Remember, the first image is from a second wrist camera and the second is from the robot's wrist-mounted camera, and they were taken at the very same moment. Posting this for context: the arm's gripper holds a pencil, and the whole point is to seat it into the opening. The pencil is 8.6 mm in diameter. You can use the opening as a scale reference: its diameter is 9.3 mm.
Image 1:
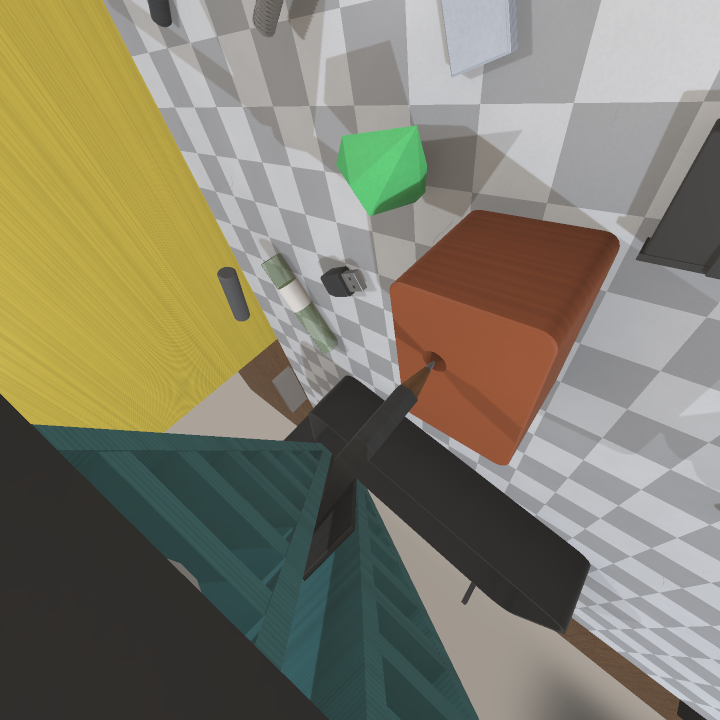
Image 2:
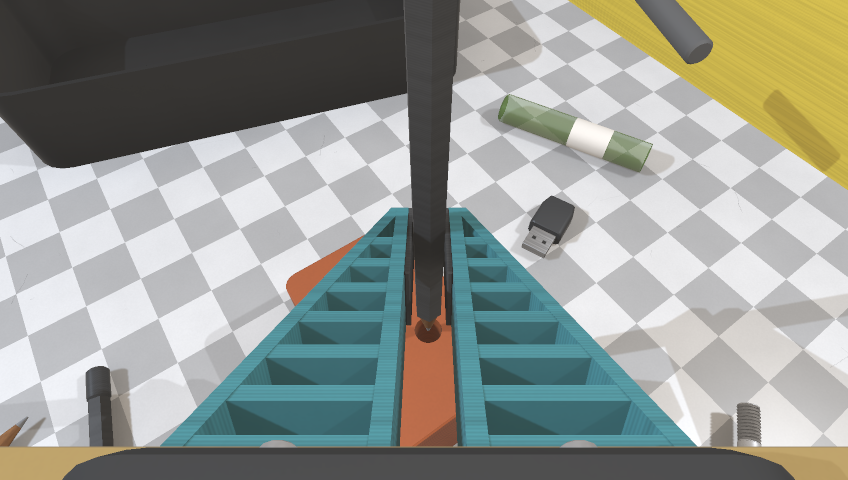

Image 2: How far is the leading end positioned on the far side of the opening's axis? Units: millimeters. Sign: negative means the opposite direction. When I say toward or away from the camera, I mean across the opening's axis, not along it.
0.0
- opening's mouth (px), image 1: (434, 361)
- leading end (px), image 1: (434, 361)
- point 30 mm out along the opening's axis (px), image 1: (380, 425)
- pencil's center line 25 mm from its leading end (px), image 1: (389, 414)
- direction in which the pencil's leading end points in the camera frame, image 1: [0.64, -0.65, 0.41]
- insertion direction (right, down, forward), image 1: [0.64, -0.65, 0.42]
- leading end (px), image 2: (428, 329)
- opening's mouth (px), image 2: (428, 330)
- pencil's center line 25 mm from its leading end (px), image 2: (428, 296)
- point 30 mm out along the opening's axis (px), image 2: (428, 289)
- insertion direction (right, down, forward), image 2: [0.00, 0.55, 0.84]
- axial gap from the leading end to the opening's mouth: 0.2 mm
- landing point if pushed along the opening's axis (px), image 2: (428, 330)
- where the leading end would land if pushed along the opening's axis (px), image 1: (434, 361)
